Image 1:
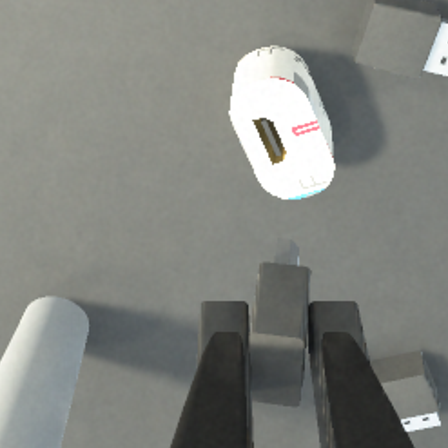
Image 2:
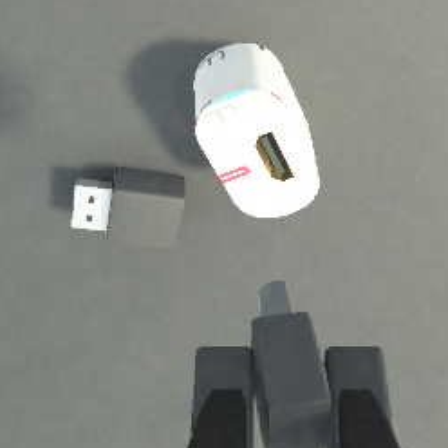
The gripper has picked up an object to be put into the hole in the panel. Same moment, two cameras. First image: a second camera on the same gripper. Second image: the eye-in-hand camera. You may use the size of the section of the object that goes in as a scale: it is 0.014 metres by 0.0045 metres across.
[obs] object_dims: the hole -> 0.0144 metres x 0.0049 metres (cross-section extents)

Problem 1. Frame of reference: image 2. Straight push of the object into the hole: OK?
No. Swing the object's rear end 5° left, pivoting on its tip. Roll it 22° counterclockwise, as seen from its rear end. Shift the object 4.4 mm right and 2.1 mm away from the camera. Then push it straight in.

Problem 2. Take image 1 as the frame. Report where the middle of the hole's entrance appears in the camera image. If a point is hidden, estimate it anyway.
(271, 140)

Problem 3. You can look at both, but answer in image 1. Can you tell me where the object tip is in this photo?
(287, 264)

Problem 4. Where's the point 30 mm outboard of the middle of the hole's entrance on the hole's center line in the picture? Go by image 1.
(267, 215)

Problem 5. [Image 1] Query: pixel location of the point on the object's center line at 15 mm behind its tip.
(281, 321)

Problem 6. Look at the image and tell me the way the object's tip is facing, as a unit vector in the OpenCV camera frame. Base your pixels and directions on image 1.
[0.15, -0.44, 0.89]

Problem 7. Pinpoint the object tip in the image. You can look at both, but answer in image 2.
(270, 307)

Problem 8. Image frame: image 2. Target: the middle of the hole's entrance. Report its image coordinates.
(273, 158)

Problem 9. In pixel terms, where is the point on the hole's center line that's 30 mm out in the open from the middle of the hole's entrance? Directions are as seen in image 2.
(287, 257)

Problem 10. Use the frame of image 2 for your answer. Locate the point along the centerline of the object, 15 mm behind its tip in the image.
(285, 376)

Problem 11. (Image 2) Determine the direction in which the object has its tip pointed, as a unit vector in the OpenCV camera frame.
[-0.15, -0.67, 0.73]

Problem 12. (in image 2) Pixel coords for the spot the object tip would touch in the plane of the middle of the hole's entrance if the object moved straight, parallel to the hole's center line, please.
(252, 153)

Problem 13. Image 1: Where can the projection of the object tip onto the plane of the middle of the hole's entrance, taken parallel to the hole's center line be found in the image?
(288, 146)
